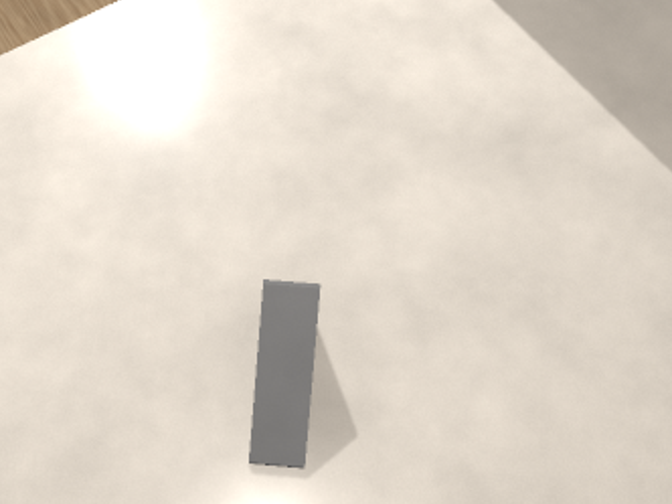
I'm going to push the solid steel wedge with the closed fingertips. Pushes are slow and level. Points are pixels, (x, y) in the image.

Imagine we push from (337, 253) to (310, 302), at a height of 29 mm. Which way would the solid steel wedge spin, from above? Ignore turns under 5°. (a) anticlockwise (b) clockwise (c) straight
c
